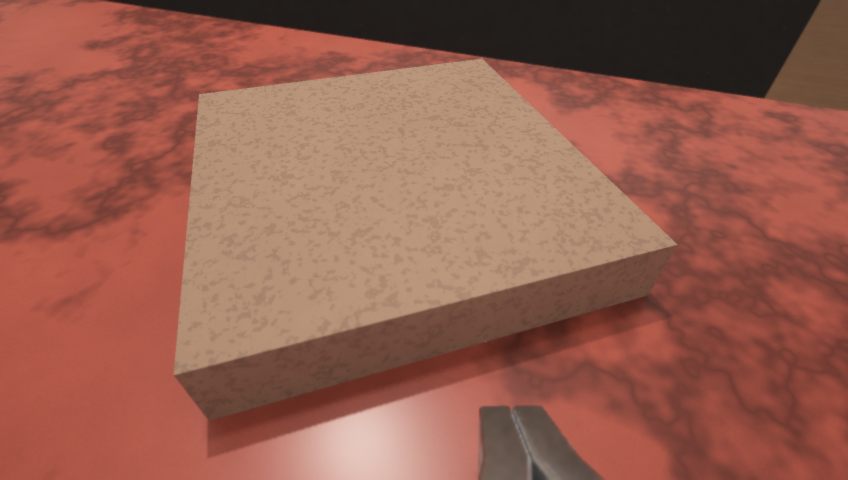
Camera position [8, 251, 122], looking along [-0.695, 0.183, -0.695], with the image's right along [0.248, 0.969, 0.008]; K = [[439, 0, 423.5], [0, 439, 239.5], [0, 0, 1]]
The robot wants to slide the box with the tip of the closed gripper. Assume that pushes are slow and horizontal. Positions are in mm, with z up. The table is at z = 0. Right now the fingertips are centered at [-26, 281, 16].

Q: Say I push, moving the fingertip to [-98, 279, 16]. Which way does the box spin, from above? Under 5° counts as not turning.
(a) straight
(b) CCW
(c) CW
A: a

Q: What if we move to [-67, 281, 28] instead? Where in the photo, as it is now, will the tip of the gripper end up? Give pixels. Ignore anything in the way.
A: [460, 282]
